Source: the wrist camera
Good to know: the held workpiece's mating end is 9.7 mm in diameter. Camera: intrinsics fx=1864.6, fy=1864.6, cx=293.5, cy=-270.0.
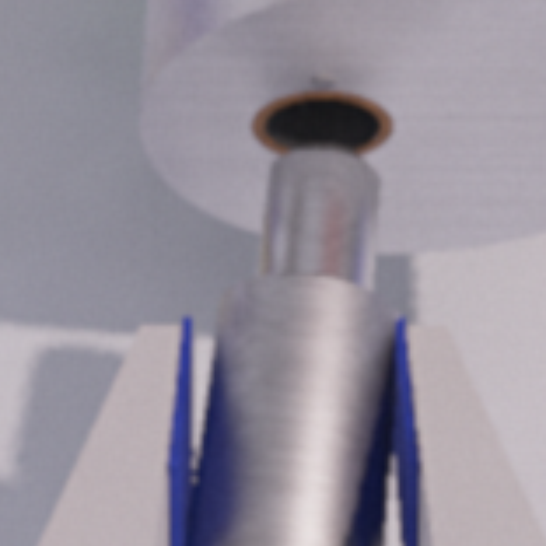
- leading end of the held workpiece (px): (326, 162)
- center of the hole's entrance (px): (322, 127)
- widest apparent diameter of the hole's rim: 118 px
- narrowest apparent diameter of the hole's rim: 59 px
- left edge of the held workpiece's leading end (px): (287, 159)
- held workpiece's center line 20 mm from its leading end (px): (302, 387)
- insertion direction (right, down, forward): [0.00, -0.75, 0.66]
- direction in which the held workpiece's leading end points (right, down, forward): [0.11, -0.75, 0.66]
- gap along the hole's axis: 3.5 mm
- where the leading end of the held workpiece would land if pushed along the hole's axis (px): (326, 127)
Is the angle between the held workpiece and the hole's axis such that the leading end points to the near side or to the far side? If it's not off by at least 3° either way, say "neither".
neither
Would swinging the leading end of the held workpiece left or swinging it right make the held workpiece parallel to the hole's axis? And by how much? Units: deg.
left, 6°
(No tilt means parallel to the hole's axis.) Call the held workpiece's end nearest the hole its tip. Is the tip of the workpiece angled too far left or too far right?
Too far right
